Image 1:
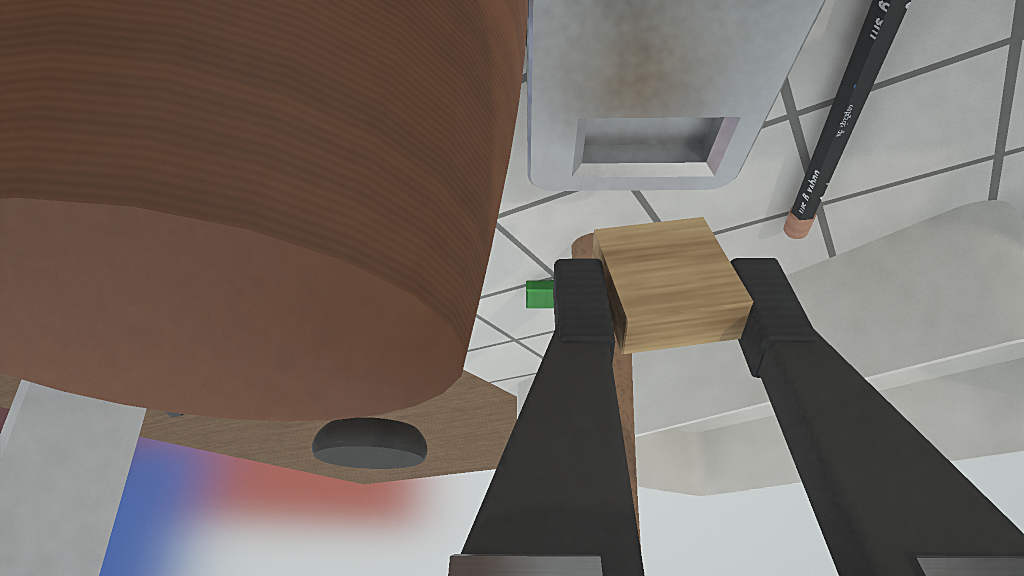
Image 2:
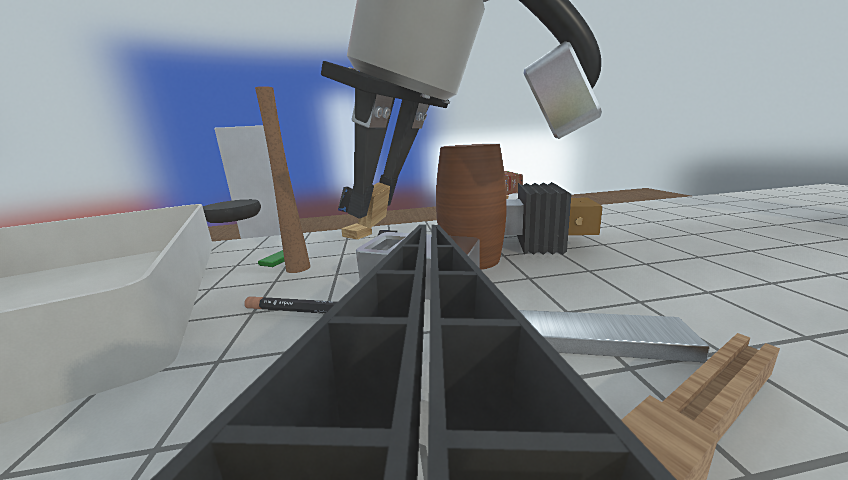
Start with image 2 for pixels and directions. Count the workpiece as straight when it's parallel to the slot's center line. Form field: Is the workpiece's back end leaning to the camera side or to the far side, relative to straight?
The back end leans 17.0° to the camera side.

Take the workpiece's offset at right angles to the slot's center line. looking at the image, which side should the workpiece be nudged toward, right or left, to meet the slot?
right

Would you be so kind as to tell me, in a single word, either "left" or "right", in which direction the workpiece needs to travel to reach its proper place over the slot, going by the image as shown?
right

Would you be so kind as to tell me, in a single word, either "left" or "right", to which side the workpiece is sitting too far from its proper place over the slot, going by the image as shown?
left

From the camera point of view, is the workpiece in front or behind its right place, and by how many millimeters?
Behind, 5.4 mm

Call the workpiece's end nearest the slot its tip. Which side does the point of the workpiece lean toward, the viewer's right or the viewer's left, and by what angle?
The viewer's left, 11.3°

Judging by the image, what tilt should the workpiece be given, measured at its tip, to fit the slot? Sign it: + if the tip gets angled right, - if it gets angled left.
11.3°
